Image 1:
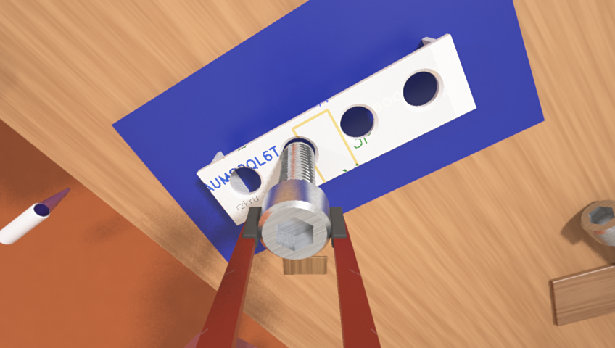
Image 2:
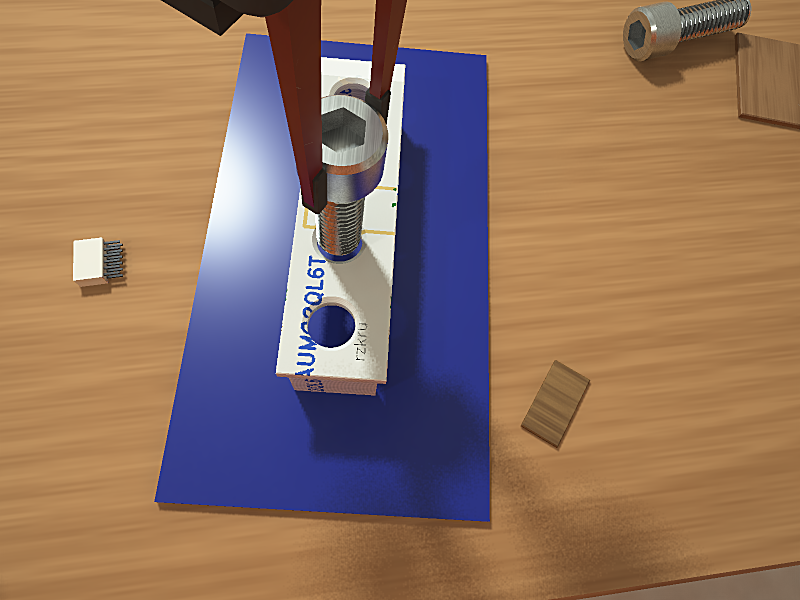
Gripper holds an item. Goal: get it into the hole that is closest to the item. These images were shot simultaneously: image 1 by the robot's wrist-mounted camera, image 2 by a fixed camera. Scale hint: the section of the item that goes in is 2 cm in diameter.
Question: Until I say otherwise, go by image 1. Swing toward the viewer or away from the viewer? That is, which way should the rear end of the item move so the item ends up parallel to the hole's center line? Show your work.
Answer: If it were straight, the item would be seen about 23° from end-on
It's seen about 25° from end-on
Its rear end leans 25 - 23 = 2° away from the viewer, so its leading end points toward the viewer
Final answer: toward
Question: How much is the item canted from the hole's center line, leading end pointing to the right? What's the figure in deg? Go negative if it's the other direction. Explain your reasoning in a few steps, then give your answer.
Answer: Leading end at (298, 156)
50 mm back along its center line: (296, 200)
If it were straight, that would be at (295, 197)
The difference has a component of 0.7 px to the right
At about 2.09 px/mm, that's 0.7 / 2.09 = 0.3 mm
Its rear end leans asin(0.3 / 50) = 0° that way
Final answer: 0
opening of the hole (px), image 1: (299, 154)
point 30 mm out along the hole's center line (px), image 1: (297, 176)
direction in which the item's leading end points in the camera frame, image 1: [0.00, -0.48, 0.88]
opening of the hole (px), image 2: (339, 239)
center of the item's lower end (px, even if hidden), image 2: (338, 236)
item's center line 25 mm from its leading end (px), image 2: (339, 208)
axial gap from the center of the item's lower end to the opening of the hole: 2.6 mm
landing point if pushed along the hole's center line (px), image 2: (339, 239)
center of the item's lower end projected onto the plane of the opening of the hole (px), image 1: (298, 154)
